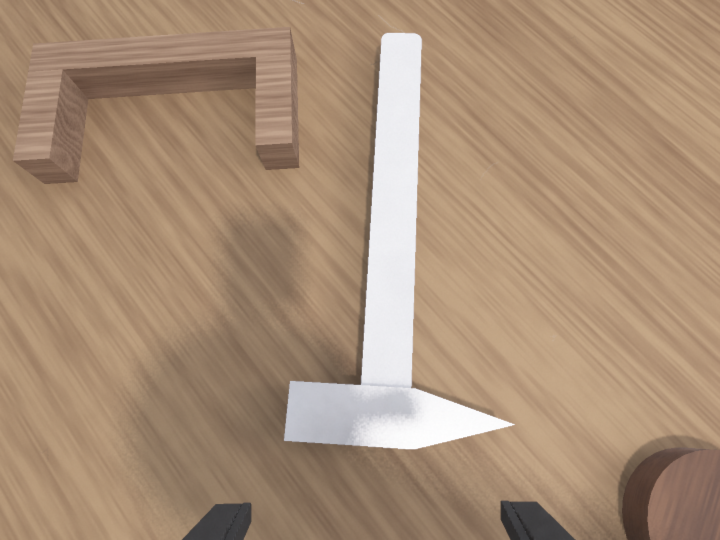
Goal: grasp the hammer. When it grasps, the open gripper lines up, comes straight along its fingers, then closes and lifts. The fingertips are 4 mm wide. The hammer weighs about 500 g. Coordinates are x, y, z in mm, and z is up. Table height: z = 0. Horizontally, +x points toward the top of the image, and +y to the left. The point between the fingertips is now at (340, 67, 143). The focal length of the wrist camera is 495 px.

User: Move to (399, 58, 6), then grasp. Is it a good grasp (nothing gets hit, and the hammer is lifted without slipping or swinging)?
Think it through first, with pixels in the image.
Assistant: Open fingertips: (338, 343) and (442, 341)
Their height above the table: 6 mm
Way in: clear.
The fingers overlap it by 15 mm from their tips.
Width at the pads: 24 mm
Once gripped, the pads press on it about 5° from head-on.
Weight: about 500 g
Center of mass: (379, 387)
The pads can hold that.
Answer: Yes.

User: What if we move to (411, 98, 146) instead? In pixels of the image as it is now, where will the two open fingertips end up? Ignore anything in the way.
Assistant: (148, 210) and (357, 206)

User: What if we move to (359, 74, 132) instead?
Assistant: (238, 423) and (453, 420)

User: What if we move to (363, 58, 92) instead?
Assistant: (318, 409) and (481, 407)
